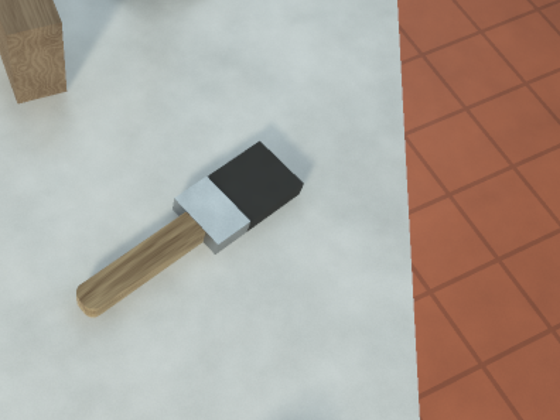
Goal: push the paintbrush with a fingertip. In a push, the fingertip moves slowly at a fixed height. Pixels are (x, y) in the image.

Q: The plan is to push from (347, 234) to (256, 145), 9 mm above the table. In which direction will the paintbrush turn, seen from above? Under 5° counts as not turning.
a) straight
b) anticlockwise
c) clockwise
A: b
